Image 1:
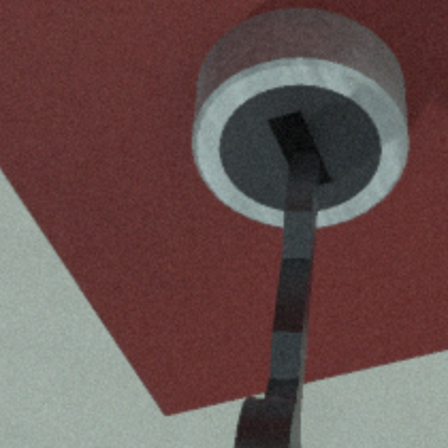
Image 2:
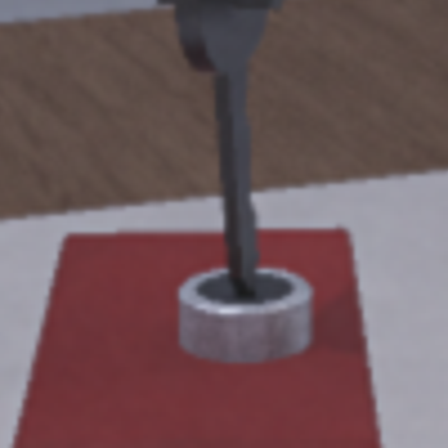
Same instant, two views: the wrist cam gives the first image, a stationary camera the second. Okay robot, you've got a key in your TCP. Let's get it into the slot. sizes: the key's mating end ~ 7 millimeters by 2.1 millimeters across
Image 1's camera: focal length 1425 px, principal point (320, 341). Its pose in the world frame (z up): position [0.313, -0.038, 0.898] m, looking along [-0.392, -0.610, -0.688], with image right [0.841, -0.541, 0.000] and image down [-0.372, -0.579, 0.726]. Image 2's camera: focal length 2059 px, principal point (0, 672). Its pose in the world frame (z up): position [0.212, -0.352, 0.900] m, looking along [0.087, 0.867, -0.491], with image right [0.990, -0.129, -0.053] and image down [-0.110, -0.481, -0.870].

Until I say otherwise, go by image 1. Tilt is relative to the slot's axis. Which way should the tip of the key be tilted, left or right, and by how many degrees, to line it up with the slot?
Left, 3 degrees
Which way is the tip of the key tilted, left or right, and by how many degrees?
Right, 3 degrees
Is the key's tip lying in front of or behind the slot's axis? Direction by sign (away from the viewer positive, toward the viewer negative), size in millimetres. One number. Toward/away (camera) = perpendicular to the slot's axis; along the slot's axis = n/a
1.0
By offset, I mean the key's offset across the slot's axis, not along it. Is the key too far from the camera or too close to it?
Too far from the camera, by 1.0 mm.
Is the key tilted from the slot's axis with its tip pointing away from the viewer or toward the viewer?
Toward
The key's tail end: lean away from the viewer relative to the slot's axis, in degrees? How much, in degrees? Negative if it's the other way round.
3
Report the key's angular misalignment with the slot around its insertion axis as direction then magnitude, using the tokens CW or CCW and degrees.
CW 19
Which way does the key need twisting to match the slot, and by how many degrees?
Counterclockwise, 19°
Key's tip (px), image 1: (306, 163)
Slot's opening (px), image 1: (300, 151)
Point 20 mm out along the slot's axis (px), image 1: (297, 331)
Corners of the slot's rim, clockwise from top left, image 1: (266, 119), (300, 109), (332, 181), (300, 190)
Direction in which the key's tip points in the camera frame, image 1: [0.06, -0.76, 0.65]
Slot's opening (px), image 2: (245, 288)
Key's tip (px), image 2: (245, 289)
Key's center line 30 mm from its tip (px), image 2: (230, 58)
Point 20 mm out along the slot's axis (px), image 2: (245, 136)
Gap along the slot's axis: 0.3 mm
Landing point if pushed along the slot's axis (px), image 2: (245, 291)
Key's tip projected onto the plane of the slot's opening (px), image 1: (306, 161)
